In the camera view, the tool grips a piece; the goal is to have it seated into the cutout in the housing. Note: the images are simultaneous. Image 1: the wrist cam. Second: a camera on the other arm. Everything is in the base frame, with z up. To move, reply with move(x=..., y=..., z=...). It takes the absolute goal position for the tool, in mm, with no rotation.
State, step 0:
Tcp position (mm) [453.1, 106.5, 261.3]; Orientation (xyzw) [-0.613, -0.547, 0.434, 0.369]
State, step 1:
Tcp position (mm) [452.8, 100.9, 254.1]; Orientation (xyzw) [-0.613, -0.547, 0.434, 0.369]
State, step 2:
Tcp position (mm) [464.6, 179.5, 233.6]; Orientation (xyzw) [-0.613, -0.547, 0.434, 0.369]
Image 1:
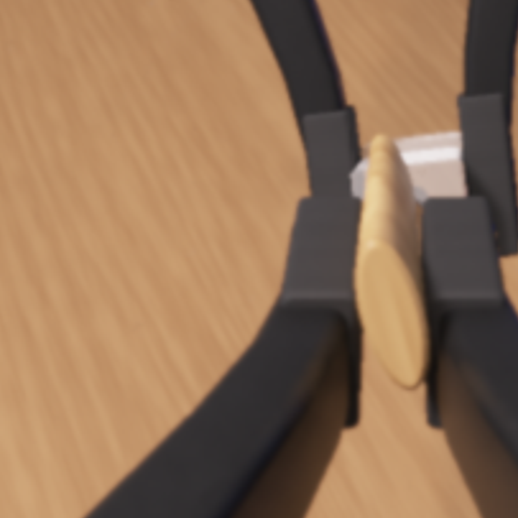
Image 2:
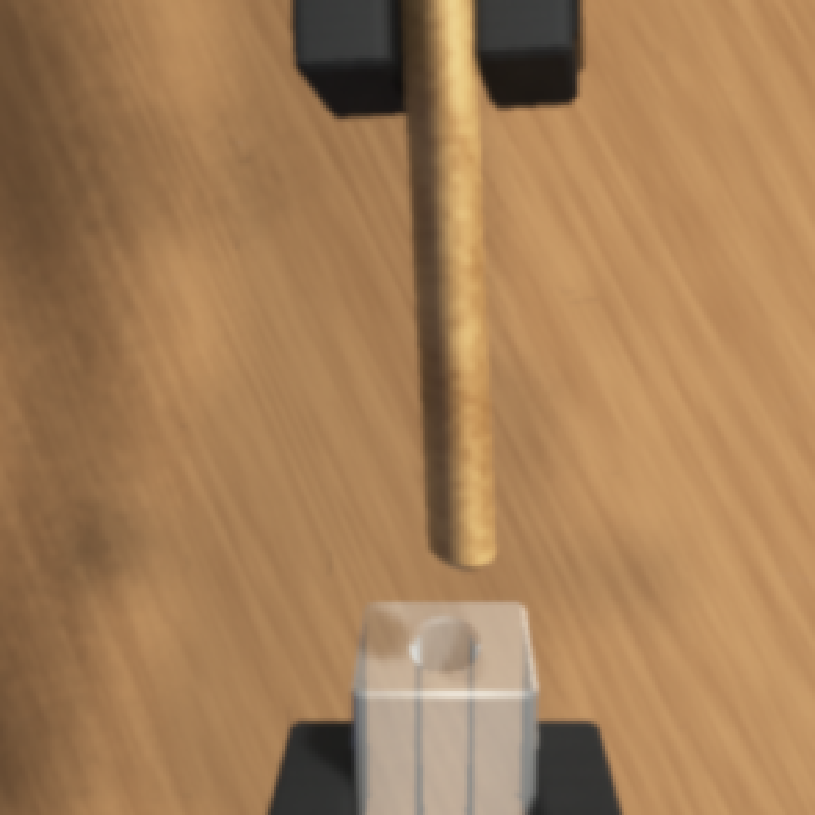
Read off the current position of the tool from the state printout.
[464.6, 179.5, 233.6]
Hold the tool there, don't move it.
move(x=464.6, y=179.5, z=233.6)
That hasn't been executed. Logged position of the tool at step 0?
[453.1, 106.5, 261.3]
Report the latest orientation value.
[-0.613, -0.547, 0.434, 0.369]
